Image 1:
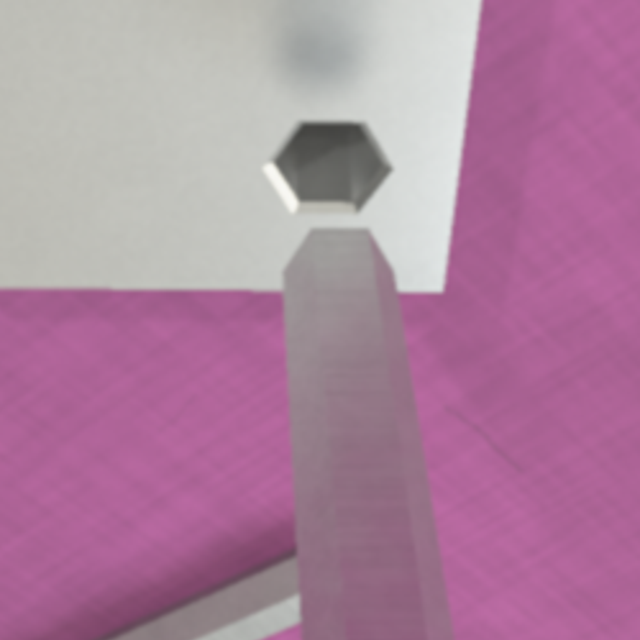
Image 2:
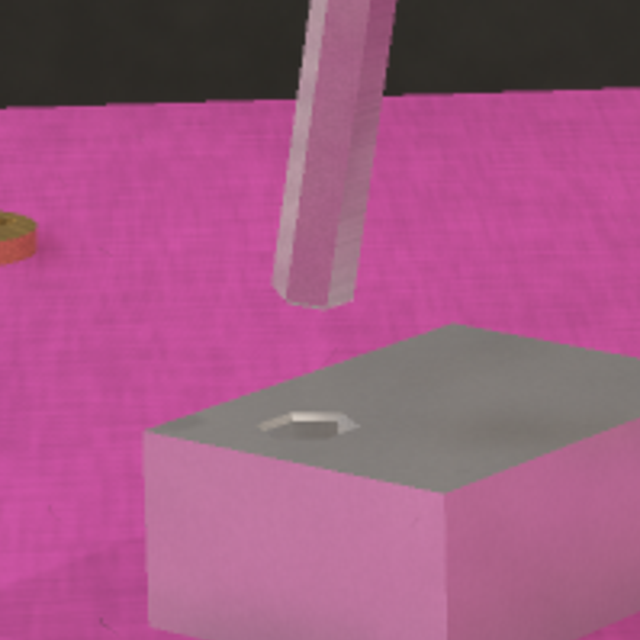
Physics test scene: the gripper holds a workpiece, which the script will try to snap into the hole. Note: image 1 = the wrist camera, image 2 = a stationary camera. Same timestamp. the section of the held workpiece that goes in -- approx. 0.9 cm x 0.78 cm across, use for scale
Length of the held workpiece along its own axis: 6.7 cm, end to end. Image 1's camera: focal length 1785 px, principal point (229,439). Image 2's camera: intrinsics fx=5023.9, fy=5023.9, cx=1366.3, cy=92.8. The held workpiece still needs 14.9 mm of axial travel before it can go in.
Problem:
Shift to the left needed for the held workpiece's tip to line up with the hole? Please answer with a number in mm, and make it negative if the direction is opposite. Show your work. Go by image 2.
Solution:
Tip at (311,296), hole at (308,425)
Gap along the axis ≈ 14.9 mm
Pushed straight in, it lands at (315,427)
Its miss has a component of 6.9 px to the right
Scale that way ≈ 9.31 px/mm
Offset = 6.9 / 9.31 = 0.7 mm
Answer: 0.7
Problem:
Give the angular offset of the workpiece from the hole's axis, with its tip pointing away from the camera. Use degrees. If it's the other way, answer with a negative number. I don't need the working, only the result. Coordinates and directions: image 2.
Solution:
7
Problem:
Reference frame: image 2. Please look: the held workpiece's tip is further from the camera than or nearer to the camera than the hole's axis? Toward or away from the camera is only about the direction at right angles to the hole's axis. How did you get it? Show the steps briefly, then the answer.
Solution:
Image 2: tip at (311,296), hole at (308,425)
Image 1: tip at (337,268), hole at (328,168)
Let g be the gap along the axis, d the offset away from image 2's camera, and s the offset to the right in image 2
s ≈ 0.7 mm
In image 2 it looks 14.1 mm out along the axis: 0.96 g + 0.28 d = 14.1
In image 1 it looks 0.1 mm across the axis (right is positive): -0.83 d - 0.56 s = 0.1
Solving: g = 14.9 mm, d = -0.6 mm
Answer: nearer
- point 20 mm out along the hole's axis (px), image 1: (340,319)
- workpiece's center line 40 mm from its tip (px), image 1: (371,575)
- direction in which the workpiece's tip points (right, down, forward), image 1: [0.00, -0.55, 0.83]
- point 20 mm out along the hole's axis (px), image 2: (303,249)
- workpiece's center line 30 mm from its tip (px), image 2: (348,38)
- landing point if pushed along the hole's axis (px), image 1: (329,159)
